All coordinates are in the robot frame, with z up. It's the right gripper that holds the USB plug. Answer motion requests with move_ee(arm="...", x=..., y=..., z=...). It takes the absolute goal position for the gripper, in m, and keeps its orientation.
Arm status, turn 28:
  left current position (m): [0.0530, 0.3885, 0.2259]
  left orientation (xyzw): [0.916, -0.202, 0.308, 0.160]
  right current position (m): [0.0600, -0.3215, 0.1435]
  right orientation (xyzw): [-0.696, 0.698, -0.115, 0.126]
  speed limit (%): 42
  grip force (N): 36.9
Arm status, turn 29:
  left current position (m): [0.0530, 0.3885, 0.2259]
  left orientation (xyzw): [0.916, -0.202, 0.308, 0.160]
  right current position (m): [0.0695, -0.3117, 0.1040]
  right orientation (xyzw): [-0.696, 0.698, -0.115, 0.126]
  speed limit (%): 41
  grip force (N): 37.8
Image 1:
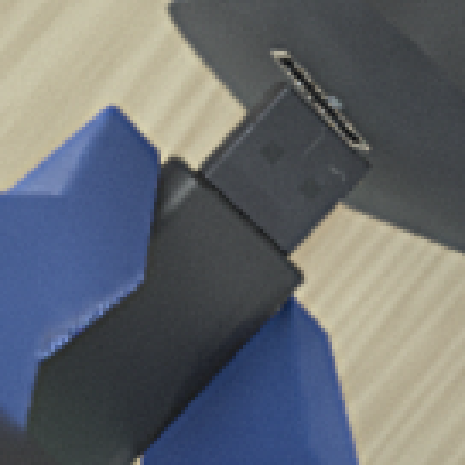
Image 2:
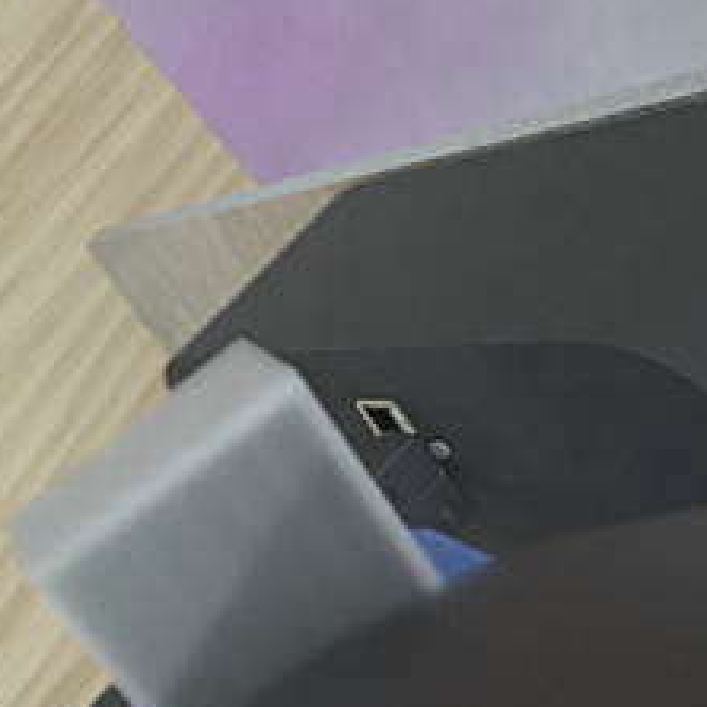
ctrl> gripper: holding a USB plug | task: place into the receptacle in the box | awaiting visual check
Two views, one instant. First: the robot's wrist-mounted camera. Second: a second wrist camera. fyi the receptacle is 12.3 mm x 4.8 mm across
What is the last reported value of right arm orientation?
[-0.696, 0.698, -0.115, 0.126]

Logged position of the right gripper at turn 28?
[0.0600, -0.3215, 0.1435]

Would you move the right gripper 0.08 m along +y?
move_ee(arm="right", x=0.0695, y=-0.2317, z=0.1040)
